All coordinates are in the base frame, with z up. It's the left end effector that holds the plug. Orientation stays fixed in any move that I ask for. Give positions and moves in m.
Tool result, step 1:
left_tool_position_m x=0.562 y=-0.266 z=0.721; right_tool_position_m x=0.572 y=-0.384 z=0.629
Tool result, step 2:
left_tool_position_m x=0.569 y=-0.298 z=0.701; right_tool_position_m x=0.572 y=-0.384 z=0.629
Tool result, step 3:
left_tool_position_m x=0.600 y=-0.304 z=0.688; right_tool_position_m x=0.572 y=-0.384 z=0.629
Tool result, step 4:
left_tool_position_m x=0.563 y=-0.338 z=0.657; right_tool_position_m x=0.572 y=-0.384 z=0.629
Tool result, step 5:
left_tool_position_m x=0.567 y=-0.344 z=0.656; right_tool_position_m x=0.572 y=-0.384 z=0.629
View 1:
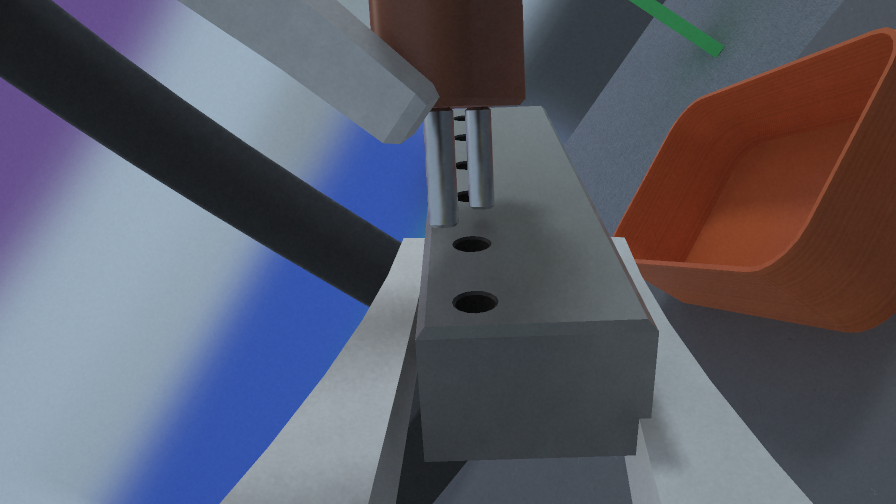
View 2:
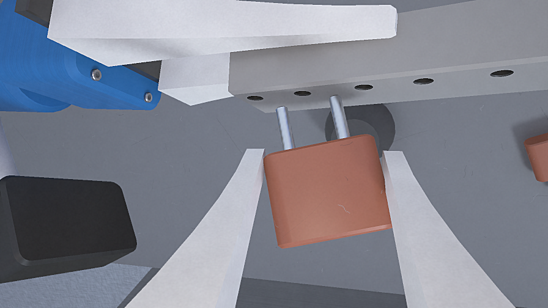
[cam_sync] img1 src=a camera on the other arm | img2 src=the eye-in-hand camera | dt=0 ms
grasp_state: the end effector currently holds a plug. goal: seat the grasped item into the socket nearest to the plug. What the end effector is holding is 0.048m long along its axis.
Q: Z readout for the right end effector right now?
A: 0.629 m
